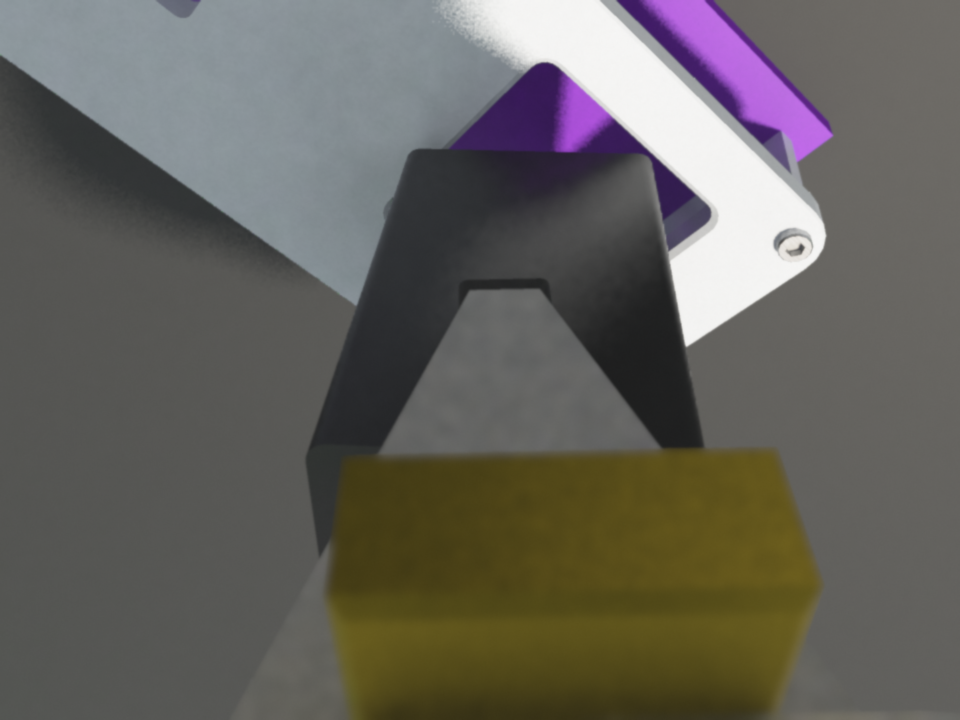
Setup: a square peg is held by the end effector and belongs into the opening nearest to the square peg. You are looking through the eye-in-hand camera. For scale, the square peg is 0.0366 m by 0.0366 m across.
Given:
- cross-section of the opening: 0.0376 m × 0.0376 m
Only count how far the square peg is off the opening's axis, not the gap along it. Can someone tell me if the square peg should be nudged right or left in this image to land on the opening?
It should be nudged right.
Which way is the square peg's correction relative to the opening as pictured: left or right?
Right
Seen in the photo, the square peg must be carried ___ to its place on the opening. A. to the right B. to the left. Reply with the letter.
A
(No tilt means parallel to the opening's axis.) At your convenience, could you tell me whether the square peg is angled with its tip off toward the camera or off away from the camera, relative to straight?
Away
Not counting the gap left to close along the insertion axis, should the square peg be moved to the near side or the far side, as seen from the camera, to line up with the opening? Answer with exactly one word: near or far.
near
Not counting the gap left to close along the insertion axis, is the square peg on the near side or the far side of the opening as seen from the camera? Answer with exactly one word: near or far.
far
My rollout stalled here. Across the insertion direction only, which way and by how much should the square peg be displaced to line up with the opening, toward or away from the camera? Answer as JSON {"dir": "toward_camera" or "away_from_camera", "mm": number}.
{"dir": "toward_camera", "mm": 5.4}
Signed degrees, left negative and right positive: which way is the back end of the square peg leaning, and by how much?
+2°
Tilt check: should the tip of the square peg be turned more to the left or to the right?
right
